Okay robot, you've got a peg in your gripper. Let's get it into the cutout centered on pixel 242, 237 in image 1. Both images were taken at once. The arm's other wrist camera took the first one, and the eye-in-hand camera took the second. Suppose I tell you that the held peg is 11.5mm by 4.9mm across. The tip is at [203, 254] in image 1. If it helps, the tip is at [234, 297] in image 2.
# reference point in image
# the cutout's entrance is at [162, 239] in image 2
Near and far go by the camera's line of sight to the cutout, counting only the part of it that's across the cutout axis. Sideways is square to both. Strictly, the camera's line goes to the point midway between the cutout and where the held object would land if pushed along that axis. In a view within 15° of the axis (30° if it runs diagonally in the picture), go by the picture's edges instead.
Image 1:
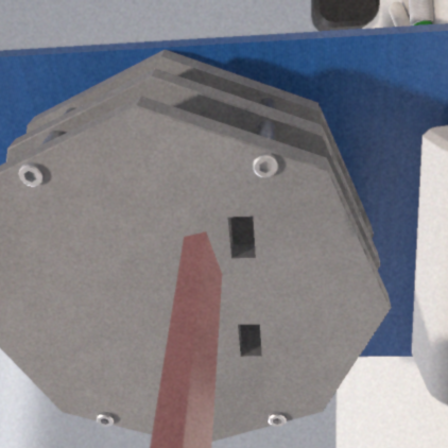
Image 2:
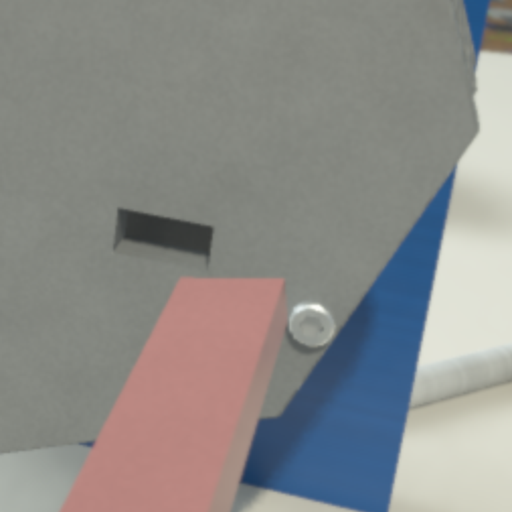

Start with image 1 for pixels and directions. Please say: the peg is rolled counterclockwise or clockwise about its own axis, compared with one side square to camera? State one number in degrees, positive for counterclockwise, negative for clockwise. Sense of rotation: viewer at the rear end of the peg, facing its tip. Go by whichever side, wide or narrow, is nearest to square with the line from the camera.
+23.0
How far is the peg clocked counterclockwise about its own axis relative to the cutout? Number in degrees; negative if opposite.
+12.1
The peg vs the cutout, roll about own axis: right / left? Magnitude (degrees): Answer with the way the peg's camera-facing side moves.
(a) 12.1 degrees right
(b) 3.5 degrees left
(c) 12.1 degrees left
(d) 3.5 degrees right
c
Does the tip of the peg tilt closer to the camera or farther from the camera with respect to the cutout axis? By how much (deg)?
Farther, 0.3 degrees
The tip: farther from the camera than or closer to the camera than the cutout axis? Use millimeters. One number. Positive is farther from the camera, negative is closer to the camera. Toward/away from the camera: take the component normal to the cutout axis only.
-12
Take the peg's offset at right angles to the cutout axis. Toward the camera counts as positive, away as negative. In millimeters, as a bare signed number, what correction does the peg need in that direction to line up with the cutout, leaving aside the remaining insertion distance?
-12
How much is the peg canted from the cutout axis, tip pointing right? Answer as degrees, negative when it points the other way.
-2.1
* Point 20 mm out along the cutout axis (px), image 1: [238, 285]
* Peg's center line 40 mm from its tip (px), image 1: [187, 400]
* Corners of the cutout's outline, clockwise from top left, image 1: [227, 217], [253, 216], [255, 257], [231, 258]
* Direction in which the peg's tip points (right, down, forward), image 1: [0.02, -0.58, 0.81]
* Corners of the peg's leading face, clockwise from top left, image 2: [185, 279], [281, 280], [284, 315], [188, 313]
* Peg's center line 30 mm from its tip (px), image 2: [173, 447]
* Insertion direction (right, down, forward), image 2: [0.25, -0.26, 0.93]
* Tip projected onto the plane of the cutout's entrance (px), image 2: [268, 216]
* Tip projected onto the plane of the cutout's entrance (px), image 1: [213, 193]
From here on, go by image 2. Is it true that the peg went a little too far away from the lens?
No
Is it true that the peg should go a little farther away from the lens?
Yes
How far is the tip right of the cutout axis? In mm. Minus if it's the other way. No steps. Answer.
+11
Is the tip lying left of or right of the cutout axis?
Right
